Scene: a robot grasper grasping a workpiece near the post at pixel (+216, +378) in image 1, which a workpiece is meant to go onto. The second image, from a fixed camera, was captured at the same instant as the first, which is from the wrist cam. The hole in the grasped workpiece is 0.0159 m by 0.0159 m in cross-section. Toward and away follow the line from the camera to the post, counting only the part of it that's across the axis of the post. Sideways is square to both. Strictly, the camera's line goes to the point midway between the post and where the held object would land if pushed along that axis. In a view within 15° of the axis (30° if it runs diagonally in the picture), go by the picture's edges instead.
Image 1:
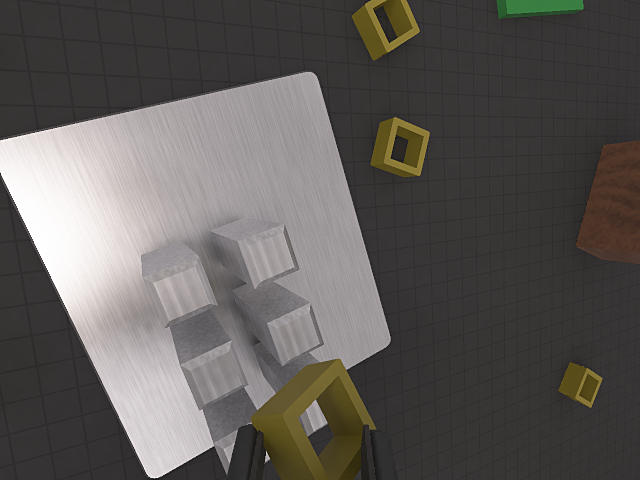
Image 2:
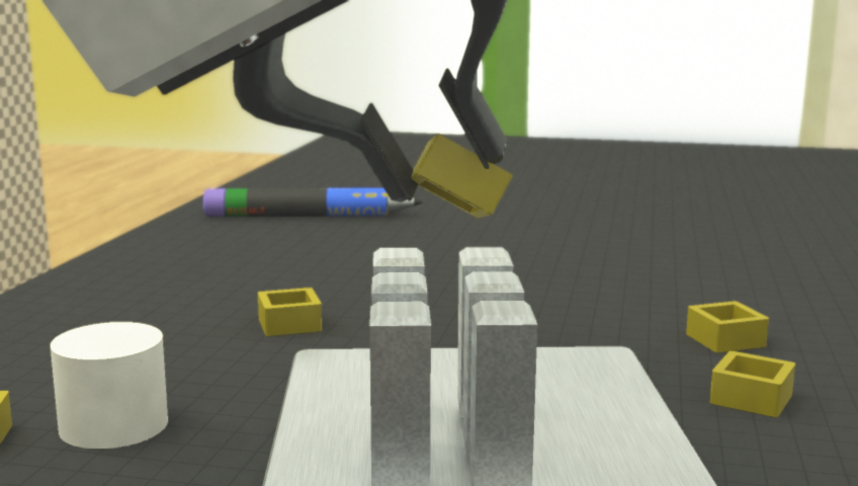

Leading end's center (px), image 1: (301, 429)
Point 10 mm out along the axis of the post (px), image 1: (224, 393)
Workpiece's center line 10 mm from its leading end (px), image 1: (330, 427)
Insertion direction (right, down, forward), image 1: [-0.42, -0.09, 0.90]
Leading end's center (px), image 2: (448, 197)
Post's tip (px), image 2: (399, 278)
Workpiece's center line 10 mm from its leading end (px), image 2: (466, 163)
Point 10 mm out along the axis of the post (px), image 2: (399, 243)
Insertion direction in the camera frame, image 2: [-0.01, 0.97, 0.26]
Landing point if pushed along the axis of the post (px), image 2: (447, 288)
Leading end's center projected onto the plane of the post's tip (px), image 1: (269, 384)
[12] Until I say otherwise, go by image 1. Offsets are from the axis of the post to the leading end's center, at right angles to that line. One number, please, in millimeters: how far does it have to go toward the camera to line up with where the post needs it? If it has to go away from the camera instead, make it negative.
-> +11.5 mm
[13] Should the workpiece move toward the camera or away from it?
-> toward
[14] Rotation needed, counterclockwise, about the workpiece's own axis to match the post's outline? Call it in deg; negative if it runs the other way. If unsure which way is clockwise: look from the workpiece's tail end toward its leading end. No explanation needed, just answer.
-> -0.5
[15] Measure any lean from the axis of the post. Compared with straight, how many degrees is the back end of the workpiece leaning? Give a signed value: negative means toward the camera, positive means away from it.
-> -13.5°
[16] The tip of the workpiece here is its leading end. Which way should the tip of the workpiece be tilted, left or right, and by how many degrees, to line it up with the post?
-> Right, 30.7 degrees
